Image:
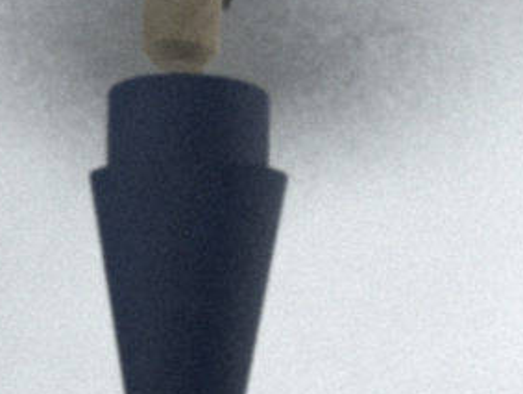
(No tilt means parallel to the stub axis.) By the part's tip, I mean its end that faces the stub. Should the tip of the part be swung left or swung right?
It should be swung right.
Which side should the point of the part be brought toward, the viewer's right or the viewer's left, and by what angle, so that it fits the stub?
The viewer's right, 2.2°
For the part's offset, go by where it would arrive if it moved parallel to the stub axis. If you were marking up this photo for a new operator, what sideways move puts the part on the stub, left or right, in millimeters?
Left, 1.7 mm
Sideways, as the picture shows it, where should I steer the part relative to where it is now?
Further left
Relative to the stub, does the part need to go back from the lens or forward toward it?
Back from the lens, 7.5 mm.
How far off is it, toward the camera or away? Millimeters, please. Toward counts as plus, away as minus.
+7.5 mm
